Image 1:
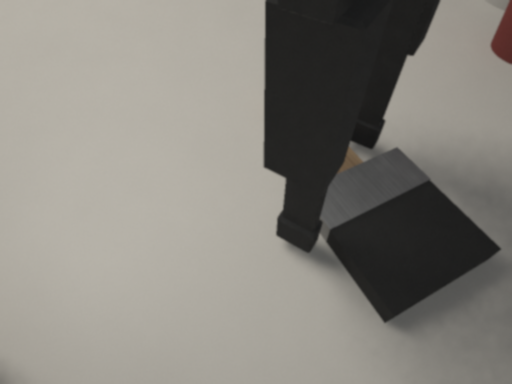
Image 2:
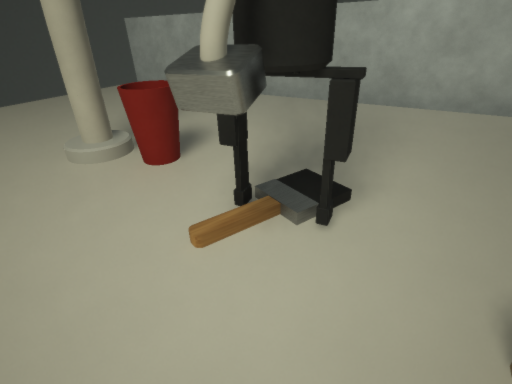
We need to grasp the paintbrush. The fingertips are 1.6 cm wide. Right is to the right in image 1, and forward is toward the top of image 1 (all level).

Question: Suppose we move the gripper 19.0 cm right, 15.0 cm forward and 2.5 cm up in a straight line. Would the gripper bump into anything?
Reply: Yes.
